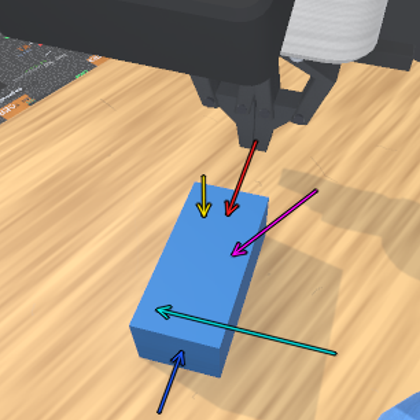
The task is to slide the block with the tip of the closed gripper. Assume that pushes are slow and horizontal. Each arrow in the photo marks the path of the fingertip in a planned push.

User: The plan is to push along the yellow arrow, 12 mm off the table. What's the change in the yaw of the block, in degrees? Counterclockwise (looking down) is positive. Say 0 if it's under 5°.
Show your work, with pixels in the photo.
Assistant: The push goes from (203, 176) to (203, 215).
In the photo, it goes mostly down.
The center of mass is at (206, 274).
The push's line passes through the center of mass.
Pushing down, through the center of mass, slides it with almost no turn.
Answer: 0
